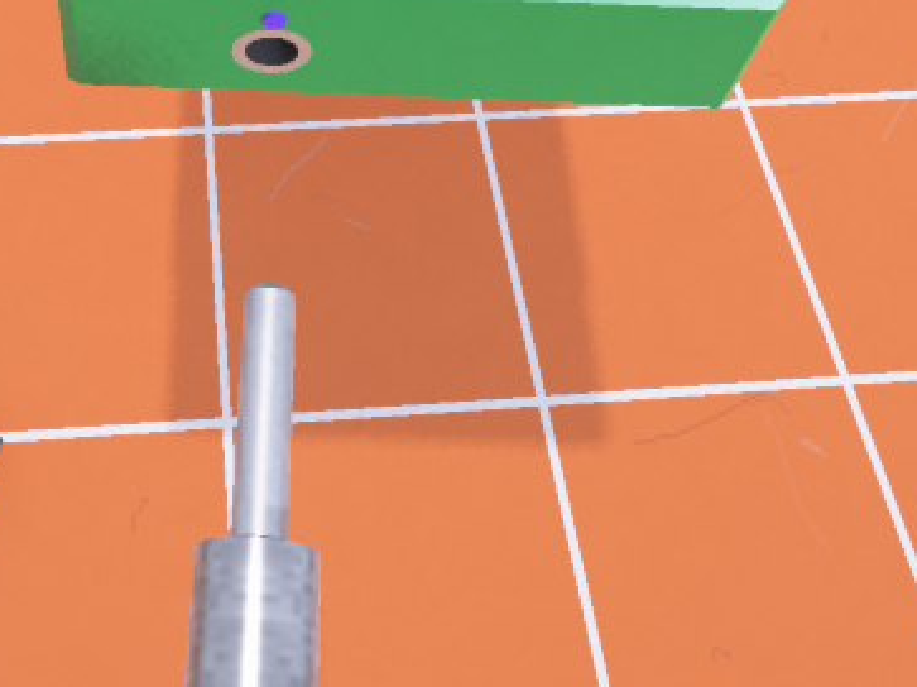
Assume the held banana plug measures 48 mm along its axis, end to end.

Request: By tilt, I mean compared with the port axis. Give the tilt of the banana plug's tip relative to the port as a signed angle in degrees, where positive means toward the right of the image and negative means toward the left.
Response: +2°

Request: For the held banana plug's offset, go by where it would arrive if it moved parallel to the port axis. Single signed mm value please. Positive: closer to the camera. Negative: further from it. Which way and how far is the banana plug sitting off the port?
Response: -4.0

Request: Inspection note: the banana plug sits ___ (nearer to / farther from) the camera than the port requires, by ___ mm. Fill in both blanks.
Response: Farther from, 4.0 mm

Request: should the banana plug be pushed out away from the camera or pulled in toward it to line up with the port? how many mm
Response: pulled in toward the camera, 4.0 mm

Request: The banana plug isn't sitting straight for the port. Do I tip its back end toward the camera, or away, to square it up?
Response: Toward

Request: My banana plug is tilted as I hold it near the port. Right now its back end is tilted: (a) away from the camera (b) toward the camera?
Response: a

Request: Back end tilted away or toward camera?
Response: away
